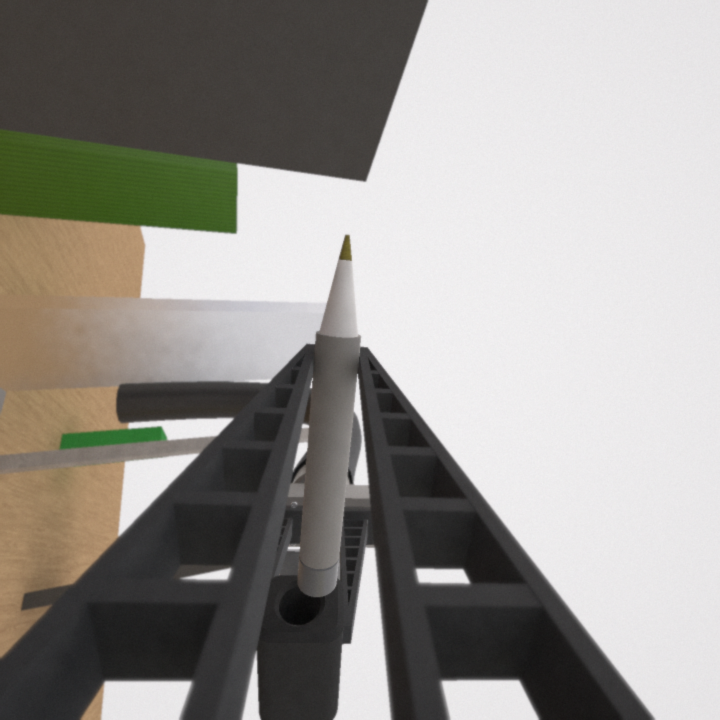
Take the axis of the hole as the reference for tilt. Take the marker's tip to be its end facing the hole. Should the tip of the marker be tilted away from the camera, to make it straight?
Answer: Yes
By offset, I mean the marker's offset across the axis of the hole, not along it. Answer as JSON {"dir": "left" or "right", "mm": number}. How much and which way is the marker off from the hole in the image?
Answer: {"dir": "right", "mm": 7}
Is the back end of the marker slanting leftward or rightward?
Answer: It slants rightward.
